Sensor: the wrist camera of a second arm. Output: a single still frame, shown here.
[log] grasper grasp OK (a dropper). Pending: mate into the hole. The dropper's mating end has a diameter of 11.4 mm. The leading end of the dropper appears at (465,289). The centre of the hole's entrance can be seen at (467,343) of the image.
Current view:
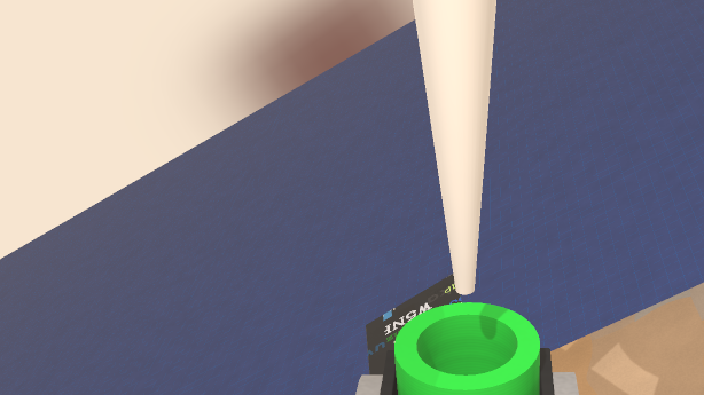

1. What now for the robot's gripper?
It's lined up and straight, so slide it straight in.
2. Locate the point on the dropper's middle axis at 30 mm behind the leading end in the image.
(456,52)
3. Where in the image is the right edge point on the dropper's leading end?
(474,289)
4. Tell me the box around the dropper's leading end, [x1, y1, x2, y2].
[455, 284, 474, 294]
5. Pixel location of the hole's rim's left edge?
(416,345)
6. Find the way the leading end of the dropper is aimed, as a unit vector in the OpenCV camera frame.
[0.02, 0.83, 0.55]
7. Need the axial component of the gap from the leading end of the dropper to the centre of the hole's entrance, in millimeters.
8.2 mm
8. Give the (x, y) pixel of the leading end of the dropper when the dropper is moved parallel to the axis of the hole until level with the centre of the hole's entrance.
(467,343)
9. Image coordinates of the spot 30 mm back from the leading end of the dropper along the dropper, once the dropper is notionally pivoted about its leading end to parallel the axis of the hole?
(456,52)
